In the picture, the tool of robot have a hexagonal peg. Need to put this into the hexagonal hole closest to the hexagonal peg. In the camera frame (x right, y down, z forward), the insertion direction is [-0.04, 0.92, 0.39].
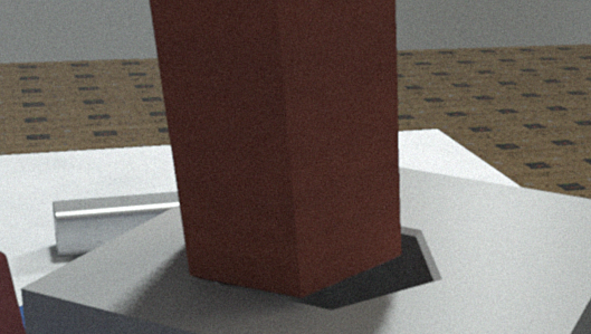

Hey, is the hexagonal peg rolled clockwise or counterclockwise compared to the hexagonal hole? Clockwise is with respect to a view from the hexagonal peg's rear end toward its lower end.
Counterclockwise

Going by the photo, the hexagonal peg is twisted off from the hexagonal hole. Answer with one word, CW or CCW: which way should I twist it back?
CW

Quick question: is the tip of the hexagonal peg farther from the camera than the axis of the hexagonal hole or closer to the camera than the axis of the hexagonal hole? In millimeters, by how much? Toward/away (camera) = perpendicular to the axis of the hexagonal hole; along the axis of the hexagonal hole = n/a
Closer, 1 mm

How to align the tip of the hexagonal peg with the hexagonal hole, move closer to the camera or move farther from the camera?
Farther

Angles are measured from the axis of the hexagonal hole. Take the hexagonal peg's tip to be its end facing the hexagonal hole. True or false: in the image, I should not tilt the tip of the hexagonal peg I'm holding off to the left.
False

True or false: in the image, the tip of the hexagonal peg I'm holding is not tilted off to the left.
True

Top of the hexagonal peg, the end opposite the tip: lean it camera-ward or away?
Away

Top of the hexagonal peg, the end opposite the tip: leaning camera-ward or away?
Camera-ward

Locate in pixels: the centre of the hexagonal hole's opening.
[321, 253]

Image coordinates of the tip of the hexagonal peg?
[292, 241]

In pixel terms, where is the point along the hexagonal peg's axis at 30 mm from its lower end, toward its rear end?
[277, 65]

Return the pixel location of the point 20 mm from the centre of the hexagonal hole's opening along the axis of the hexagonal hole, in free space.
[324, 137]

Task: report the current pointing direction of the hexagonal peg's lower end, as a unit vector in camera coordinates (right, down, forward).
[0.04, 0.86, 0.50]

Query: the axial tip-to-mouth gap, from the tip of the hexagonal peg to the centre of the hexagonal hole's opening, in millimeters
2 mm

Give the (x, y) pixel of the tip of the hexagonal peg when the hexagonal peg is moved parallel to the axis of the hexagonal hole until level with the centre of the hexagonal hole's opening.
[292, 255]

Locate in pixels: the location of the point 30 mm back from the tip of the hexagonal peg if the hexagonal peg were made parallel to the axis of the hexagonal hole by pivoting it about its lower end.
[294, 59]

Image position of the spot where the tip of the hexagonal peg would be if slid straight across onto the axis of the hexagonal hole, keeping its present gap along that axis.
[322, 239]

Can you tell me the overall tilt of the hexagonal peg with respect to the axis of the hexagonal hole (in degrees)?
8 degrees
